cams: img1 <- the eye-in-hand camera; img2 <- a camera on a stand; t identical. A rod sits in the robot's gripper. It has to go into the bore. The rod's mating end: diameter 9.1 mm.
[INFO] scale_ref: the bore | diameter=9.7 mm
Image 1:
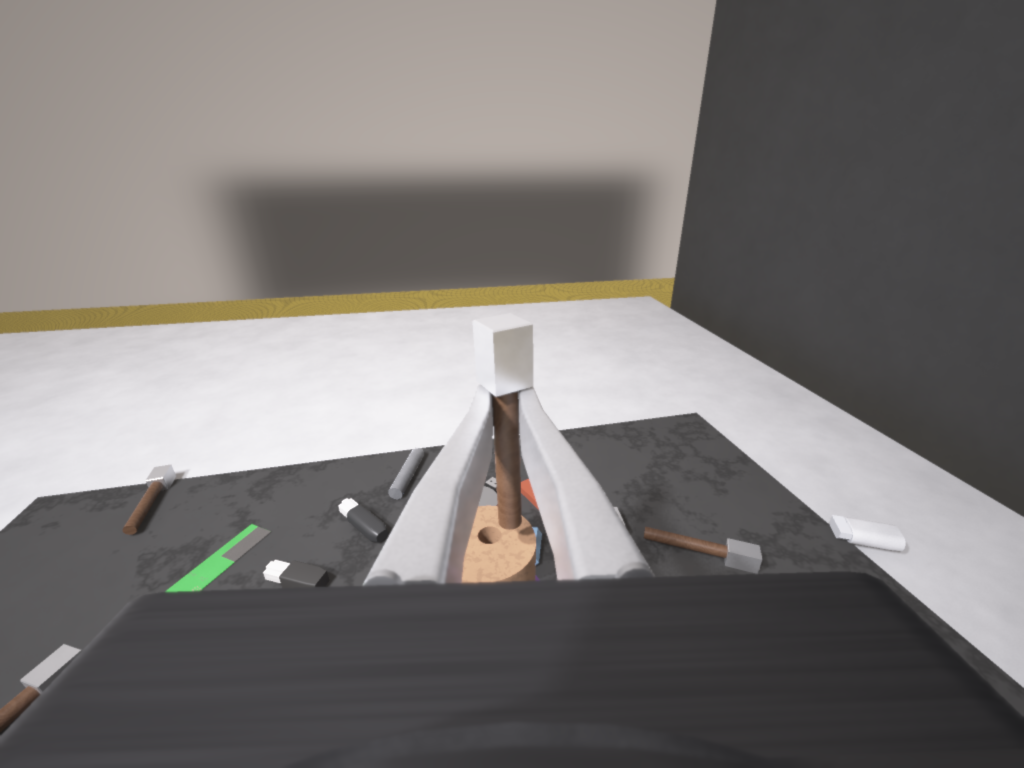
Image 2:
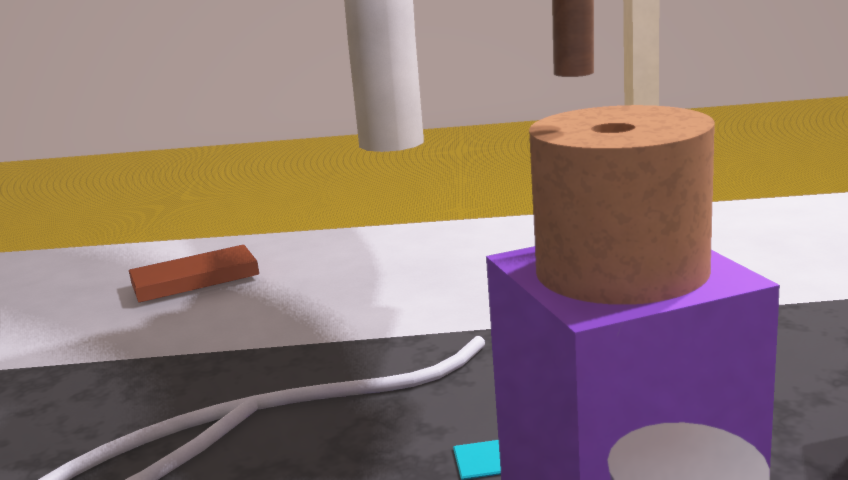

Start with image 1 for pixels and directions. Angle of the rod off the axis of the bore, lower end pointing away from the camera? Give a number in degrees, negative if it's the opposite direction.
-1.3
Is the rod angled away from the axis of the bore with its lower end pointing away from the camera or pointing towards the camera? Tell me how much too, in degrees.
towards, 1.3°
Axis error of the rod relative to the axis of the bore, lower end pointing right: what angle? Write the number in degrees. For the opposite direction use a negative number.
1.0
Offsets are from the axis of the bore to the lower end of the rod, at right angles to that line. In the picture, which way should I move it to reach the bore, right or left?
left
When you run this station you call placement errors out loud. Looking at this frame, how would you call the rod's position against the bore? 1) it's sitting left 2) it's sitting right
2
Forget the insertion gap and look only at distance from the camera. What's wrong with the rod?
Too close to the camera.
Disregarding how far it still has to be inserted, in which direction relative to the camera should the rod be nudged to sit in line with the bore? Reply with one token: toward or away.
away
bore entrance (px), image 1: (489, 535)
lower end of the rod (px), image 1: (510, 521)
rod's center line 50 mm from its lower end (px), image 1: (505, 406)
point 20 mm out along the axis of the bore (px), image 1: (487, 496)
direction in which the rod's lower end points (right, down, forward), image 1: [0.03, 0.91, 0.42]
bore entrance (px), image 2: (613, 127)
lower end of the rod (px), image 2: (573, 72)
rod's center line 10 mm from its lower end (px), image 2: (573, 27)
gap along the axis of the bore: 11.8 mm
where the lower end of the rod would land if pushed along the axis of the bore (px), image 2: (575, 124)
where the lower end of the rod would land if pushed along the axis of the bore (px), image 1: (510, 543)
